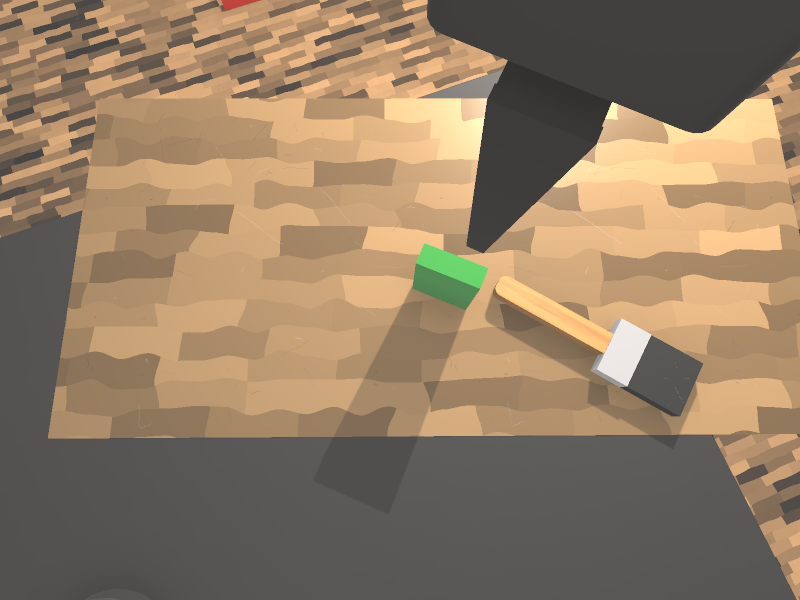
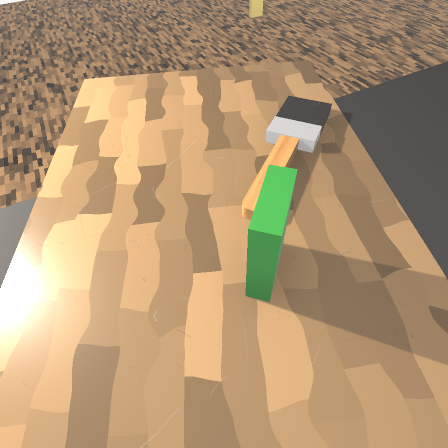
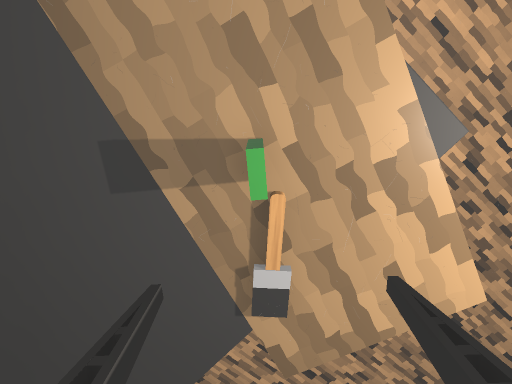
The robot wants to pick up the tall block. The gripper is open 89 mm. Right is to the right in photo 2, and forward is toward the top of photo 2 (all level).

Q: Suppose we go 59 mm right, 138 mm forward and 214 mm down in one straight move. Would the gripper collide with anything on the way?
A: No.
